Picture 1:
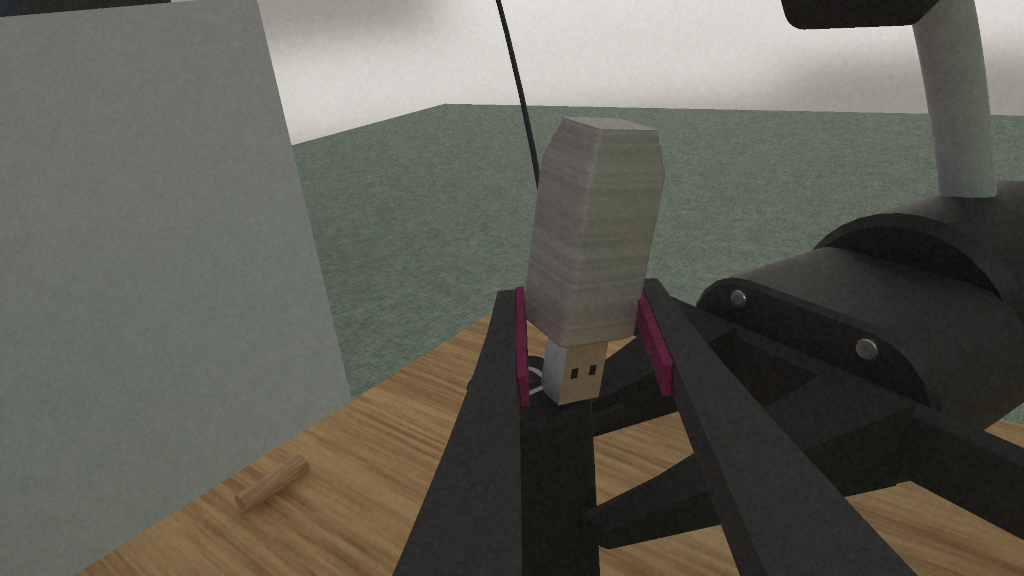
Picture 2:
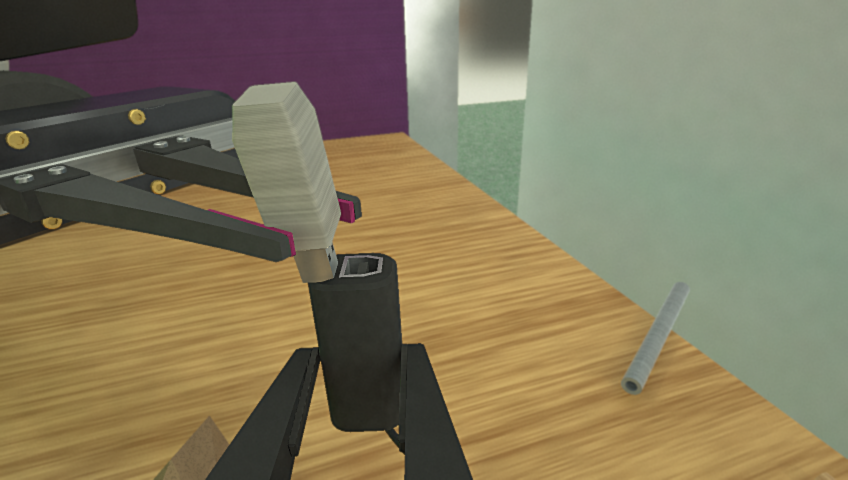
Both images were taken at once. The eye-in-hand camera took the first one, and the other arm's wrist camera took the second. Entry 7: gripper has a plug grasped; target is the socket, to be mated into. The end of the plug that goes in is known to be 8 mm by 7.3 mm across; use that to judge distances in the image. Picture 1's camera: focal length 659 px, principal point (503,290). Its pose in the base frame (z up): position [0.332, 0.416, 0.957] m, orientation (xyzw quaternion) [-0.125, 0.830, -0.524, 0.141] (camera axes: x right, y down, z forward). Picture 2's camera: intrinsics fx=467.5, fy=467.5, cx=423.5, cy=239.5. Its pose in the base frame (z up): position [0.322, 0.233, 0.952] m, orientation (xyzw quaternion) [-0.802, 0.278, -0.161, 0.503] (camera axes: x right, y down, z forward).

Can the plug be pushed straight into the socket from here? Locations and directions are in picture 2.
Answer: Not yet. Tilt the plug's rear end 6.2° to the right and 10.0° away from the viewer, pivoting on its leading end. Roll it 4.2° anticlockwise, as seen from its rear end. Shift the plug 10.0 mm to the right and 2.2 mm away from the viewer. Then slide it straight in.

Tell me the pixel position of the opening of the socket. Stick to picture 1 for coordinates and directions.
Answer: (515,382)

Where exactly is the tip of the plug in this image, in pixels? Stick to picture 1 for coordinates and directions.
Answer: (566,390)

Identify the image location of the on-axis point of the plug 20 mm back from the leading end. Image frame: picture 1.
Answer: (584,280)

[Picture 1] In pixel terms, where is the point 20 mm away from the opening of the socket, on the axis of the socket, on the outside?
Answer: (504,279)

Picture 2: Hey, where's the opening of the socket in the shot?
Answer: (362,265)

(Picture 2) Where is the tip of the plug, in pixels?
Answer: (321,271)

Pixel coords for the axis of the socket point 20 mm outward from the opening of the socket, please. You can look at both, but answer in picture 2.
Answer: (354,190)

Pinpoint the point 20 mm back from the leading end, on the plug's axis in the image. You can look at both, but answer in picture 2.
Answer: (300,202)

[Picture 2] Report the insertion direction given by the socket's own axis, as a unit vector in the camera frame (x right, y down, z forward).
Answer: [0.03, 0.90, 0.44]

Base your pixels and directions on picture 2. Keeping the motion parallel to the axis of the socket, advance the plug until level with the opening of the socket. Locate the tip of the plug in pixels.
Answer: (322,275)

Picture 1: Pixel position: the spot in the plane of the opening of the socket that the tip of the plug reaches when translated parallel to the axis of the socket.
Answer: (566,396)
